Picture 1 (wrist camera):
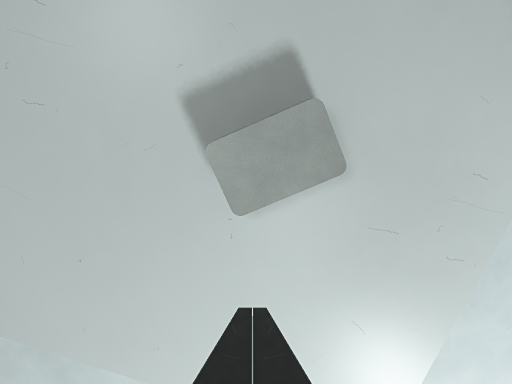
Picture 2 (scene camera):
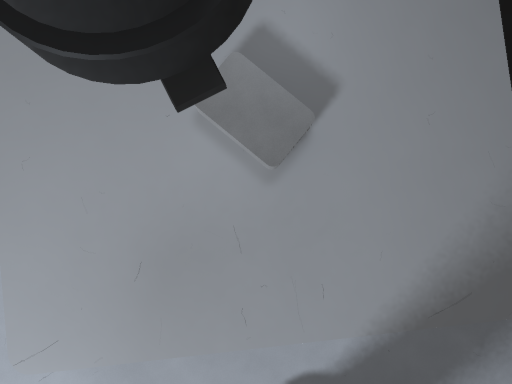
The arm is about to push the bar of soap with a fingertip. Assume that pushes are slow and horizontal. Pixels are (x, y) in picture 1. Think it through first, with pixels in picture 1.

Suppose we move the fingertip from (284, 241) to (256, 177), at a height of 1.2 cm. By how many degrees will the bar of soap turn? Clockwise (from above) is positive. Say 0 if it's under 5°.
Center of mass: (275, 156)
Looking along the push, its line passes 1.7 cm left of the center of mass.
Pushing on the left turns it clockwise.
Answer: 24
